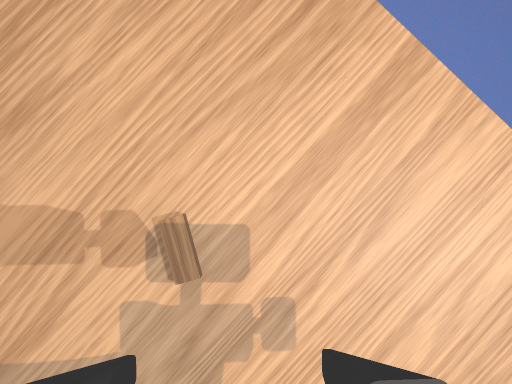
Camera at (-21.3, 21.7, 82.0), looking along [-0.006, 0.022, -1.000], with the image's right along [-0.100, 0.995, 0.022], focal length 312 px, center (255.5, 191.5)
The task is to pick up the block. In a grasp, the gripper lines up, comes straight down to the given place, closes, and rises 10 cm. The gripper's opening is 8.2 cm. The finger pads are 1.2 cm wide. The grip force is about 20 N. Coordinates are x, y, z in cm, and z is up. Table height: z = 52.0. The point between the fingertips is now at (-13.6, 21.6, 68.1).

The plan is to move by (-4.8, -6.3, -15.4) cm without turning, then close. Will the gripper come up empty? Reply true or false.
false

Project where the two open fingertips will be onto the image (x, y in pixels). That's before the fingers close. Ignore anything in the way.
(133, 217) and (222, 215)
